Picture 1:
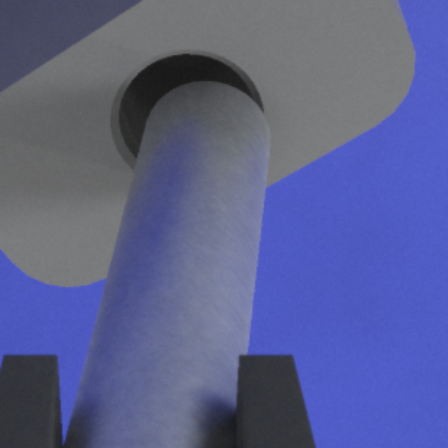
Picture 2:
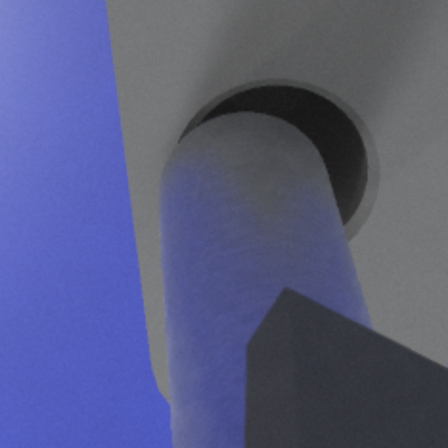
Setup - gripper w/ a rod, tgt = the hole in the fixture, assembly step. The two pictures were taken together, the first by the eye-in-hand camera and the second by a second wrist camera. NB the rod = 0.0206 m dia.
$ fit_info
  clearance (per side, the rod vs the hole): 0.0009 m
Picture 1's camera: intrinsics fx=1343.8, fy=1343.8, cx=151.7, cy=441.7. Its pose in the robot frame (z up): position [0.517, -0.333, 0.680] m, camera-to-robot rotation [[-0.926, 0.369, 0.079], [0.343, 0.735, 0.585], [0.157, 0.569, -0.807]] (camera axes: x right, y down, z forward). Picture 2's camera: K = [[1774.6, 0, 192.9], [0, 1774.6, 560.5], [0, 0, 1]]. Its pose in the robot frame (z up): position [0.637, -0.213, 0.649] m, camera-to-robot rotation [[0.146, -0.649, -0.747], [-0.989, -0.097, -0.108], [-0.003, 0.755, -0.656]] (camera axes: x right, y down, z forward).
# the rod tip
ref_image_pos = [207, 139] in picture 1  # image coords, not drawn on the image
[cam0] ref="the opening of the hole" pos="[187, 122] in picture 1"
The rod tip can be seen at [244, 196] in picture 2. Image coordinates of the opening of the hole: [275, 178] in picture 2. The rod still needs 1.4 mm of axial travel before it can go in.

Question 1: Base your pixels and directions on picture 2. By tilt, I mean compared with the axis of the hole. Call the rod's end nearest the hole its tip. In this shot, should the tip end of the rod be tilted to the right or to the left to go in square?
It should be tilted to the right.
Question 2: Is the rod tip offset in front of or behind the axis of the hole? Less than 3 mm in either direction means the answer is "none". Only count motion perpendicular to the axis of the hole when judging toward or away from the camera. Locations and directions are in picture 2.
none
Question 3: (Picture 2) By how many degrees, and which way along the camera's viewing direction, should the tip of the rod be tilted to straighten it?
6° toward the camera
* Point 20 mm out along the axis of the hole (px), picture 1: [189, 185]
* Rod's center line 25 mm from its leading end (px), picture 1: [192, 221]
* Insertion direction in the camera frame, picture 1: [0.00, -0.66, 0.75]
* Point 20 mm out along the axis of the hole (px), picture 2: [278, 259]
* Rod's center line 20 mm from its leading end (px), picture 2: [255, 261]
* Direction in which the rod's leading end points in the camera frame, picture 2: [-0.04, -0.53, 0.85]
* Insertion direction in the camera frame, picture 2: [0.02, -0.62, 0.79]
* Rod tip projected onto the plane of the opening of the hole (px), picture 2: [244, 191]
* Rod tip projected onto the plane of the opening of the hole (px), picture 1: [207, 135]
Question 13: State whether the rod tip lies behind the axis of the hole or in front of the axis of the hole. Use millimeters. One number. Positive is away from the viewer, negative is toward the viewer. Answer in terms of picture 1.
3
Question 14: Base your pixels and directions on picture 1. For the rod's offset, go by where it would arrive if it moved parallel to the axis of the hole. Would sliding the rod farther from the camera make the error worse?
Yes
